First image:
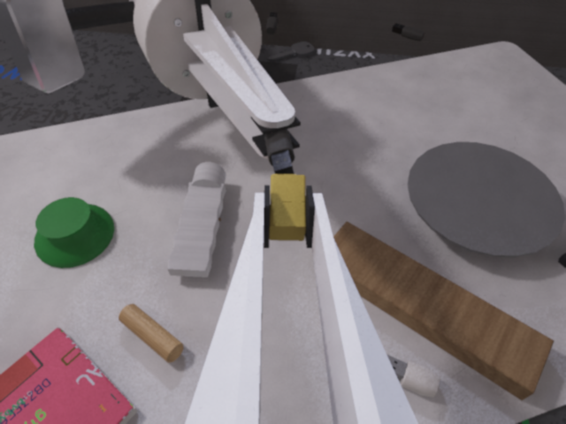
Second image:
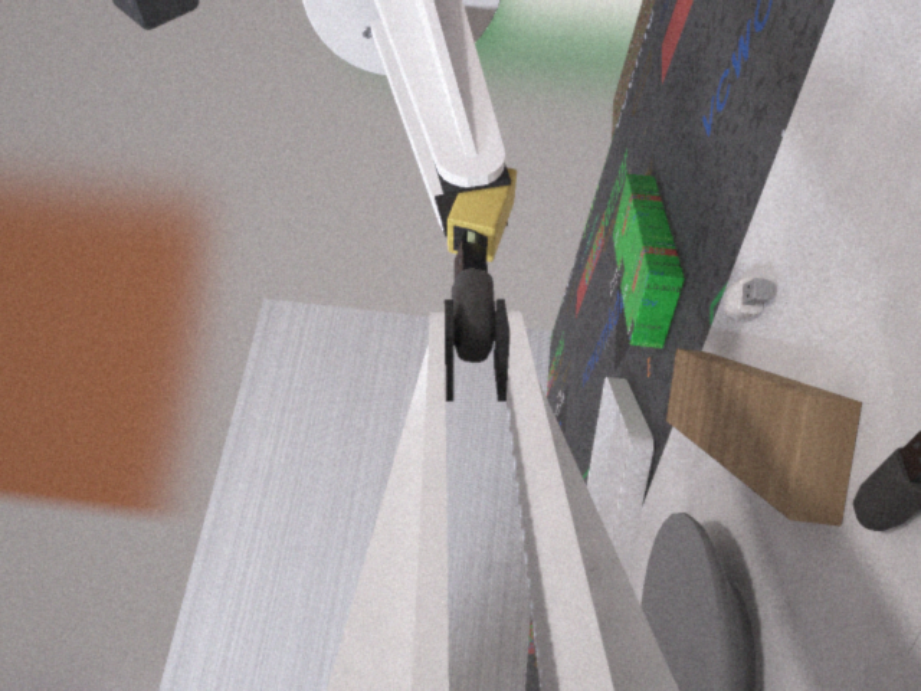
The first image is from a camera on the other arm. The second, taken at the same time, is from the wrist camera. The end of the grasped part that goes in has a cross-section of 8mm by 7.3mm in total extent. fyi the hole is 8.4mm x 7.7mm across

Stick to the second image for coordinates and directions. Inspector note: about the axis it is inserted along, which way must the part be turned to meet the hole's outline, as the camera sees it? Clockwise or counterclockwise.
counterclockwise

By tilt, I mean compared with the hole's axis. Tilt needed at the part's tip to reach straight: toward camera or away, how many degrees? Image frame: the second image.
Toward, 12°

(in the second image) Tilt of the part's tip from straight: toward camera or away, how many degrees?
Away, 12°

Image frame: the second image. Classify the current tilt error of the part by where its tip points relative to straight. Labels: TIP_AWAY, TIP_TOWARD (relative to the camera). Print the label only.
TIP_AWAY

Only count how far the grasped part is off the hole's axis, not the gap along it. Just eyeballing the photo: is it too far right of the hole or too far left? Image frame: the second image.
It's too far right.

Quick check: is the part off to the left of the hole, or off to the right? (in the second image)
It's off to the right.

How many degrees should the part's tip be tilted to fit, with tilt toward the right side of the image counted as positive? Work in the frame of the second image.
16°

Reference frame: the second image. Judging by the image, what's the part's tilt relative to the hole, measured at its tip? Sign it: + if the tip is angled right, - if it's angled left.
-16°

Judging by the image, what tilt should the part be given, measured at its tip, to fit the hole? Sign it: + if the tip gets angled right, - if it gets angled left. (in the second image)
16°

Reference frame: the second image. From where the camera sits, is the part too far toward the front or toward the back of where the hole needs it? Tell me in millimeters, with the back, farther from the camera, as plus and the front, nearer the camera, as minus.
-1.4 mm

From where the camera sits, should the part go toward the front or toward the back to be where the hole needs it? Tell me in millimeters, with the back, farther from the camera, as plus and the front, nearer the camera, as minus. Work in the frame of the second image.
+1.4 mm

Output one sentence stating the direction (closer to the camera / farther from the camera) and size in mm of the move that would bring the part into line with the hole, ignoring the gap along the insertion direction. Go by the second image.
Move it 1.4 mm farther from the camera.
